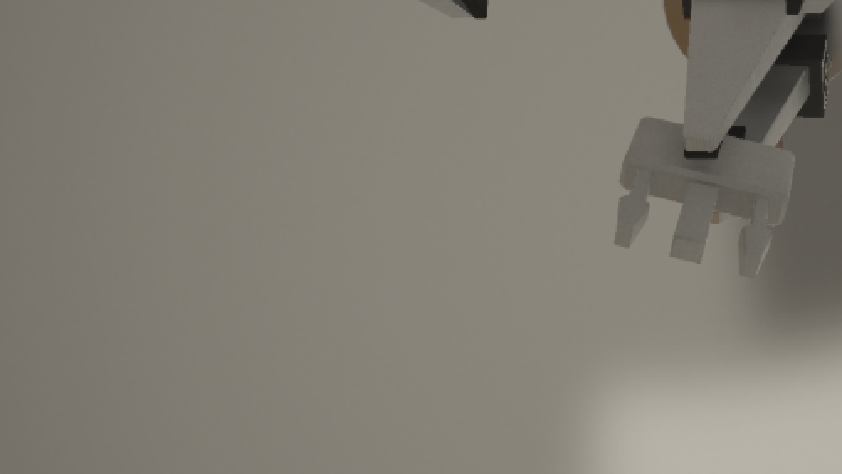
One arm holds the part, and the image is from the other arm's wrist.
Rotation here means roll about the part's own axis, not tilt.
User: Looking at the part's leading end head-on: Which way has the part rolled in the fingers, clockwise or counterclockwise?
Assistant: clockwise

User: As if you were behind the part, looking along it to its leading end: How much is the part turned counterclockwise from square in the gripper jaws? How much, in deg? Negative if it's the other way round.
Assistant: 16

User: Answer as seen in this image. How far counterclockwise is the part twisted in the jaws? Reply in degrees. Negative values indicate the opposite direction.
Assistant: -16

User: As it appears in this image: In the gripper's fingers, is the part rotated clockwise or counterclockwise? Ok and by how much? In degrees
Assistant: clockwise, 16 deg
